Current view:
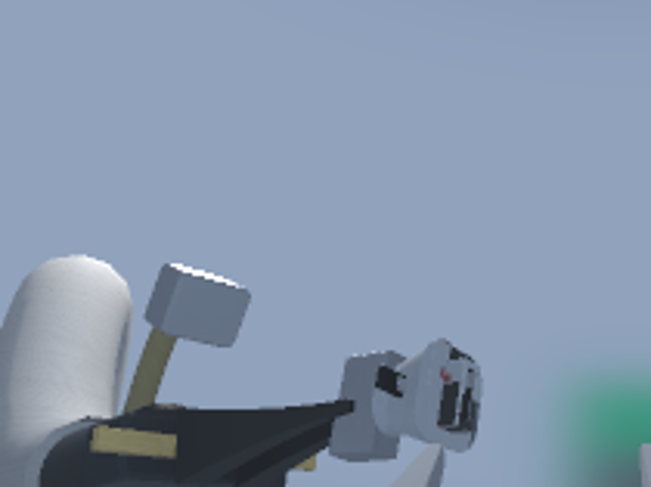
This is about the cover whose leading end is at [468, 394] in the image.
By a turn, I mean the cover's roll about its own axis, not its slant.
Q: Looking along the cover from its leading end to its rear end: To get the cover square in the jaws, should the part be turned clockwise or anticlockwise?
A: Anticlockwise

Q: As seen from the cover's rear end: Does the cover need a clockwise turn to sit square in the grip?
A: Yes

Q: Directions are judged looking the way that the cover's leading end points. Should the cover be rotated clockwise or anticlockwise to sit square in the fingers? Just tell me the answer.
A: Clockwise
